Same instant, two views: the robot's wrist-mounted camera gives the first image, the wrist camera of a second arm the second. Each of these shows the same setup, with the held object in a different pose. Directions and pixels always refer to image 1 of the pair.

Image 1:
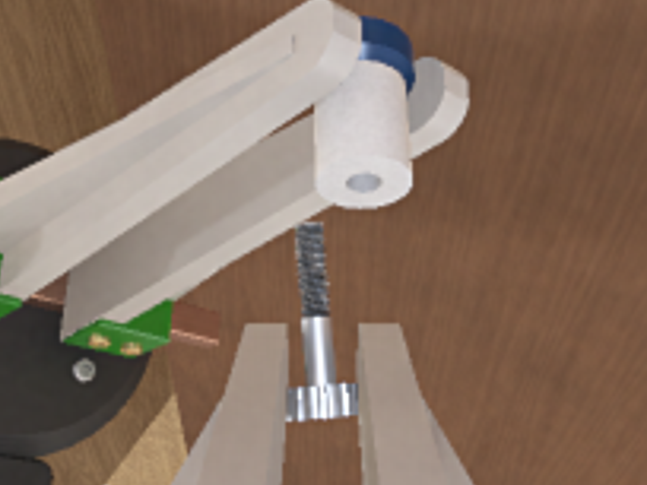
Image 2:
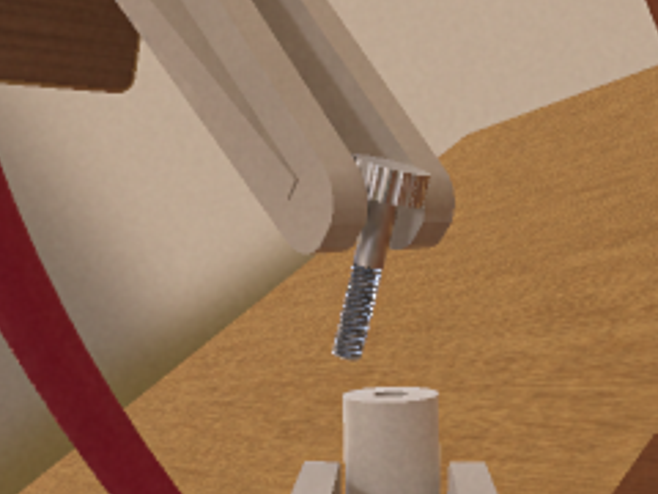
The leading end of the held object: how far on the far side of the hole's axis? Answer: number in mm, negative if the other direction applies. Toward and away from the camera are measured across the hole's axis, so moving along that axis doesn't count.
0.3

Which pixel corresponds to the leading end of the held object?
(308, 224)

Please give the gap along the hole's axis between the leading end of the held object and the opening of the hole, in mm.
6.0

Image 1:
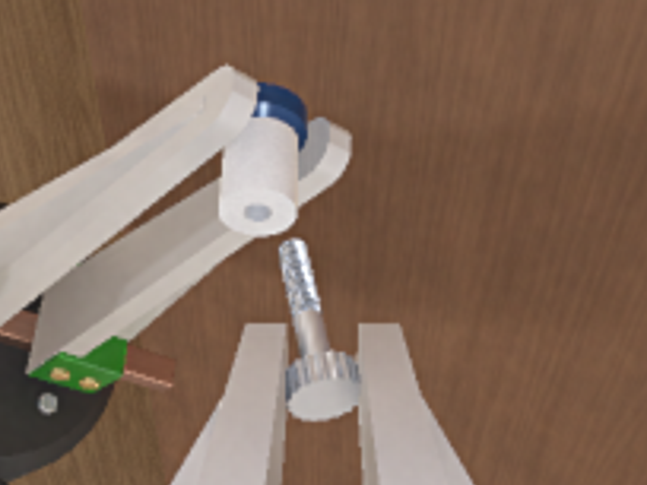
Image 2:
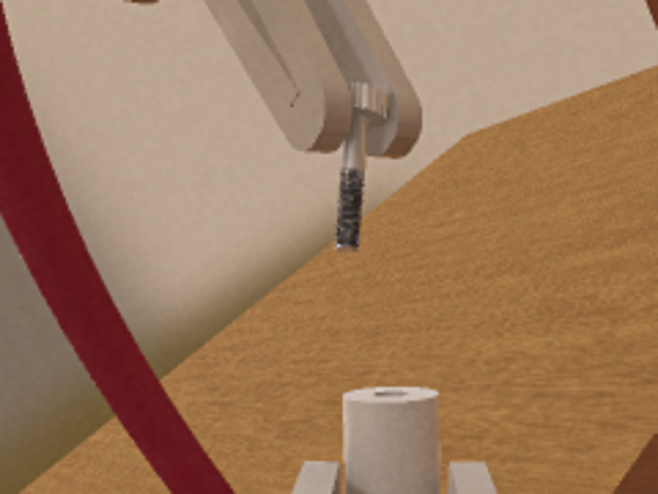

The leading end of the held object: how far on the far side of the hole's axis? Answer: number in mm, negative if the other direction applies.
-17.9

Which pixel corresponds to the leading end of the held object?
(292, 248)

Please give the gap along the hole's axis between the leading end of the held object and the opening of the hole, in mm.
19.7

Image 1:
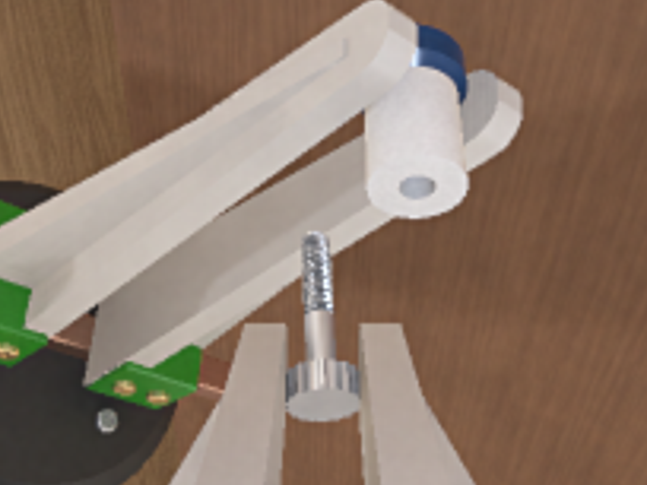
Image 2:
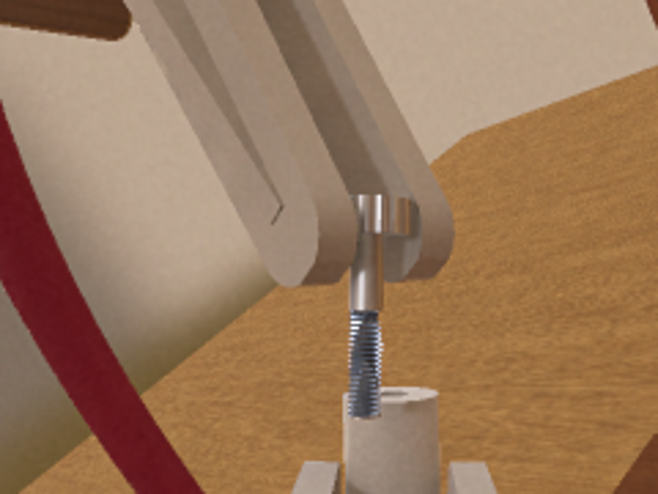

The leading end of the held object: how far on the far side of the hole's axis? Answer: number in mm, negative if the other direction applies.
10.5

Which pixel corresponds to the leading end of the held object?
(315, 240)

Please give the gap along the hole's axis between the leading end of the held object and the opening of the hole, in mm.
0.2
